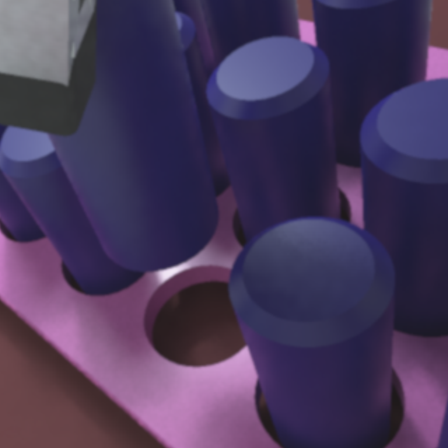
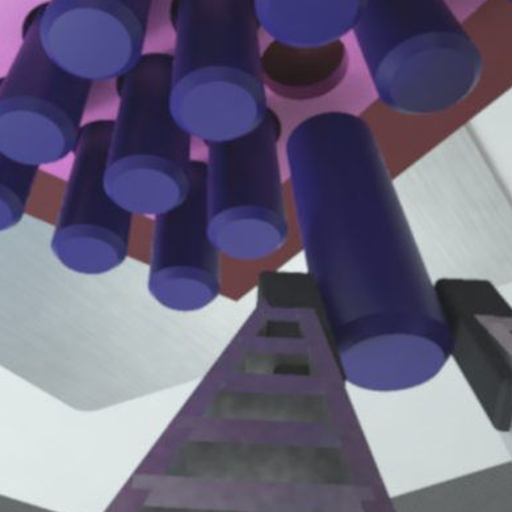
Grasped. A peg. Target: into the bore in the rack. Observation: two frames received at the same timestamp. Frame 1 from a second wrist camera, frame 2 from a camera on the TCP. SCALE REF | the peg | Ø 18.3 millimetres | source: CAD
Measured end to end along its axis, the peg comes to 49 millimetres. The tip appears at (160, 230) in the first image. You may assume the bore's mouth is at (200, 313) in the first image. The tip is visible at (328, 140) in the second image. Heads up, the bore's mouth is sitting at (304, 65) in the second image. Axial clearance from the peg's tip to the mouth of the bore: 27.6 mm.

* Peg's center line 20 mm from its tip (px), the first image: (126, 134)
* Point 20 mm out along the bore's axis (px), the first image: (173, 251)
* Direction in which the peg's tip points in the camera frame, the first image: [0.32, 0.56, 0.76]
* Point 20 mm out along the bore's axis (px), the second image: (316, 117)
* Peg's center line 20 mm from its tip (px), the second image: (348, 211)
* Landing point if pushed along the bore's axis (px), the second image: (309, 65)
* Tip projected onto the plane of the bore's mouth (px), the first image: (200, 319)
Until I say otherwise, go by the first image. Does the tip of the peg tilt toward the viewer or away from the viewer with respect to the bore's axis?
Away
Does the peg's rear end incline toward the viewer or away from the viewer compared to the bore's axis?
Toward
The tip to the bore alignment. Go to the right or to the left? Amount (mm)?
1 mm right
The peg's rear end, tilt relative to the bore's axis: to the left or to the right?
Right
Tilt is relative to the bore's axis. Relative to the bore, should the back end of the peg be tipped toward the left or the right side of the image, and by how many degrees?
Toward the left side, 2.8 degrees
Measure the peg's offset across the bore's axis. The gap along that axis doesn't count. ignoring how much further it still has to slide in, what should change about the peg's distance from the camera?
make it farther
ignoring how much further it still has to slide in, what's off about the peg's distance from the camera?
it's too close
